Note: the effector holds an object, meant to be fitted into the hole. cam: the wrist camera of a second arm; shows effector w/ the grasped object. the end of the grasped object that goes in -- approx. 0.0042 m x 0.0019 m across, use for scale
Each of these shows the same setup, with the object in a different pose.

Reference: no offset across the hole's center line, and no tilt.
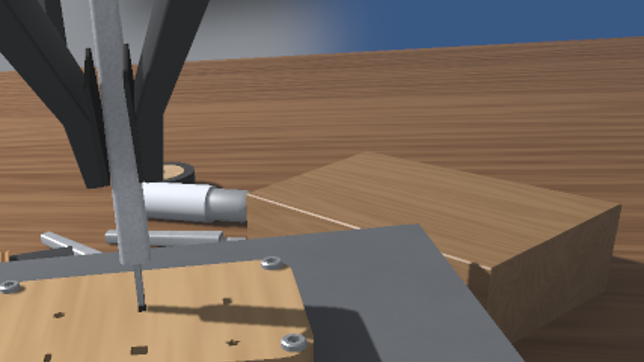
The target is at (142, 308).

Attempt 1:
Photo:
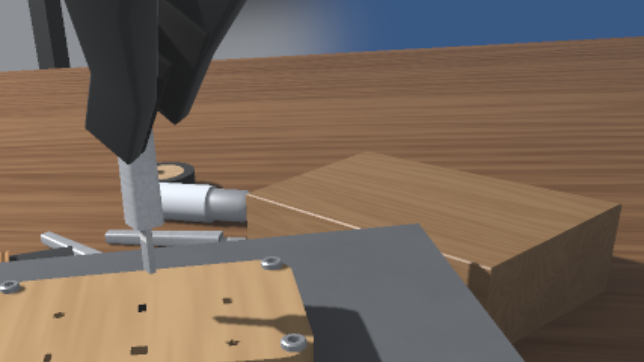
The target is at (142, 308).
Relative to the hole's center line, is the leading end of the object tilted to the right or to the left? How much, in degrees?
0°
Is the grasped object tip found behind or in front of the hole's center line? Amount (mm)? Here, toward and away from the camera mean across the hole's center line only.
5.5 mm in front
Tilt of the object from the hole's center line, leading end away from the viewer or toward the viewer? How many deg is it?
0°
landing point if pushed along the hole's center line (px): (155, 315)

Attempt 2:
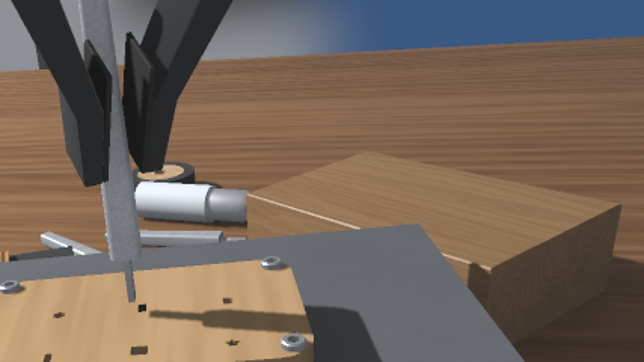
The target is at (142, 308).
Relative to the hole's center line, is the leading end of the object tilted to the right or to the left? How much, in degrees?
0°
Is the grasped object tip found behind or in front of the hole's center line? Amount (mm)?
2.1 mm in front
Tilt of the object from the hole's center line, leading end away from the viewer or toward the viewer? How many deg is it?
0°
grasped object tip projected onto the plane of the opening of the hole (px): (134, 312)

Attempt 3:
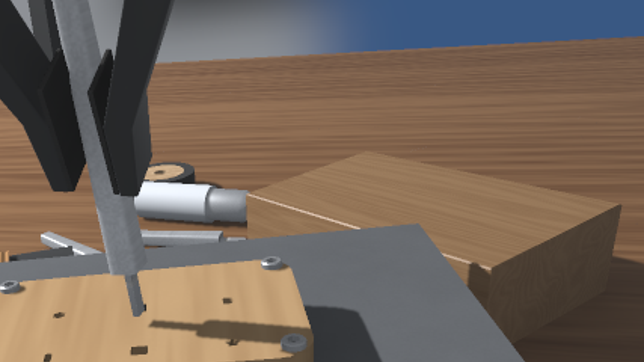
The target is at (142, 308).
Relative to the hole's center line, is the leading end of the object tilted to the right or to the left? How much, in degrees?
5° right
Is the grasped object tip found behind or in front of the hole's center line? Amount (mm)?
9.0 mm in front
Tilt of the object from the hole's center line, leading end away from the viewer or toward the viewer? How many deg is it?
1° toward
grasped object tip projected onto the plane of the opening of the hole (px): (140, 322)

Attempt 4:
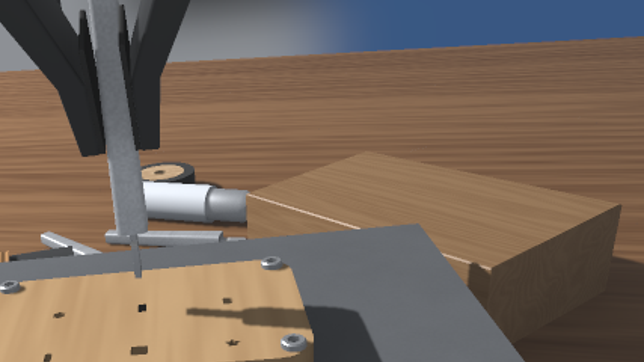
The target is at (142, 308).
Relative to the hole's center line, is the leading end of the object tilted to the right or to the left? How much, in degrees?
0°
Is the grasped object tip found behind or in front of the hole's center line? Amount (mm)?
0.3 mm in front
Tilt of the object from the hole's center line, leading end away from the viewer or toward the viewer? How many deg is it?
0°
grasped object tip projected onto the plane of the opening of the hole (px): (142, 308)

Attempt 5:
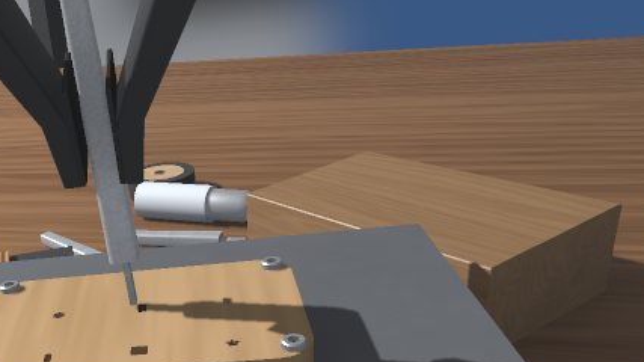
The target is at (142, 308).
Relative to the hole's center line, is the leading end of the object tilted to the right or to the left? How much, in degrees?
4° right
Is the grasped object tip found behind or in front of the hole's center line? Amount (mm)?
1.8 mm behind
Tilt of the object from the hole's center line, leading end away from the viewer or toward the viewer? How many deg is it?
4° toward
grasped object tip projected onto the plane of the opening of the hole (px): (134, 306)

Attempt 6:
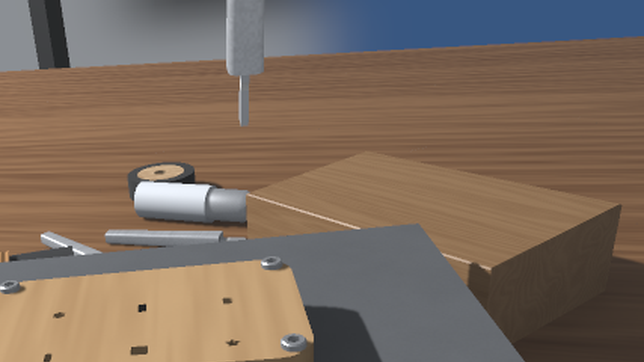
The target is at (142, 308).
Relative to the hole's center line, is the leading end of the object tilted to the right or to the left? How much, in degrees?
3° left
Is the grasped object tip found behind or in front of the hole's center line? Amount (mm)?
1.3 mm in front
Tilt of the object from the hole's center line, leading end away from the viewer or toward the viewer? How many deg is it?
10° away
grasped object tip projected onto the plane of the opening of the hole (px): (252, 300)

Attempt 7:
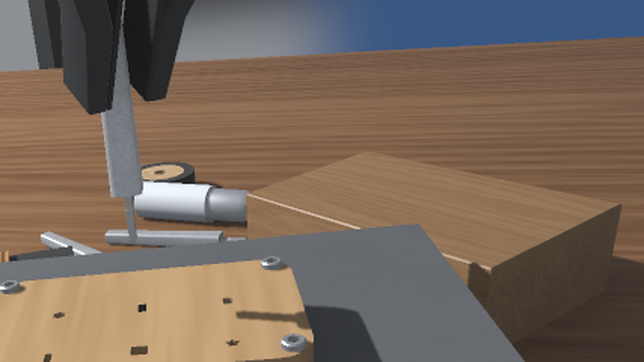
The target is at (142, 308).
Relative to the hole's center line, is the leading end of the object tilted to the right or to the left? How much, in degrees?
0°
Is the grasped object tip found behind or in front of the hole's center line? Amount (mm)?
0.1 mm in front
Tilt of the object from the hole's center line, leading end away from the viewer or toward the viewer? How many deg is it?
0°
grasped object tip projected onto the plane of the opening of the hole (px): (142, 308)
